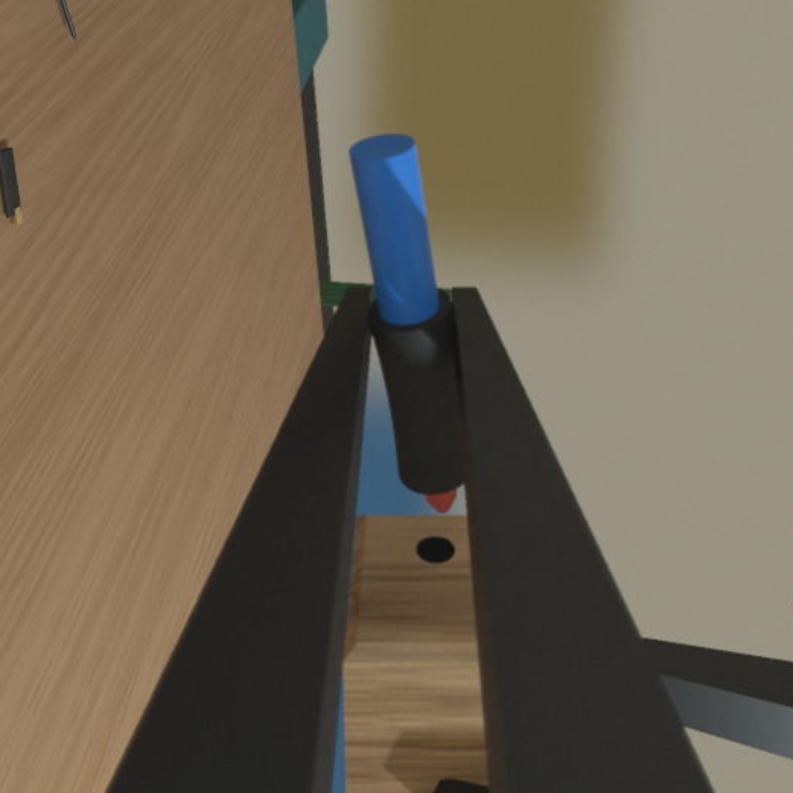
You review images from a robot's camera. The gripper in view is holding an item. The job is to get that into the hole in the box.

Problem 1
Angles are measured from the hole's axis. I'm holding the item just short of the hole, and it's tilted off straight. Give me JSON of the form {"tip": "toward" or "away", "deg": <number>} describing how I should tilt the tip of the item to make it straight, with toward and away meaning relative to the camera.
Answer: {"tip": "toward", "deg": 6.8}
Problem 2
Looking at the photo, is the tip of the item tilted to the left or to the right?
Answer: To the right.
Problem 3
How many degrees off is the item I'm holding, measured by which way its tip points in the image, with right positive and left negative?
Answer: 8.7°
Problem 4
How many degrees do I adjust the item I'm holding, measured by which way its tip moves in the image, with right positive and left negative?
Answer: -8.7°
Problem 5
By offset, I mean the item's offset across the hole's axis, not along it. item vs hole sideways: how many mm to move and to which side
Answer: 1 mm, left
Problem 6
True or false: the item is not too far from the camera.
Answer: False
